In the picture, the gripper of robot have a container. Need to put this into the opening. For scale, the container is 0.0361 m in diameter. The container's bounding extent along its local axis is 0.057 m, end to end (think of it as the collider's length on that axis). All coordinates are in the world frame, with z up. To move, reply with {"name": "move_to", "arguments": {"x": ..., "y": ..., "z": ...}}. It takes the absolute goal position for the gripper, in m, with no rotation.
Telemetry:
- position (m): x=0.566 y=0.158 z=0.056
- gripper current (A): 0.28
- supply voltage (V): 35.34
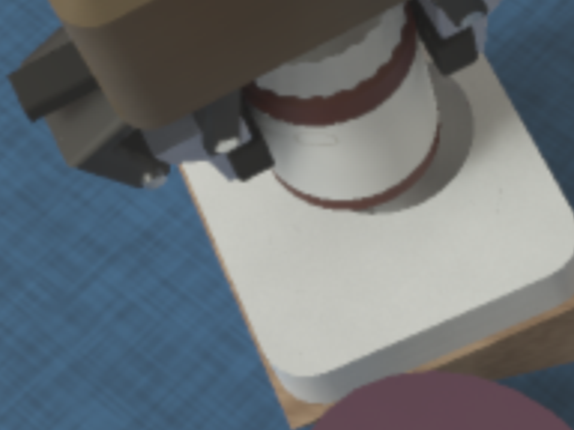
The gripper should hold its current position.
{"name": "move_to", "arguments": {"x": 0.566, "y": 0.158, "z": 0.056}}
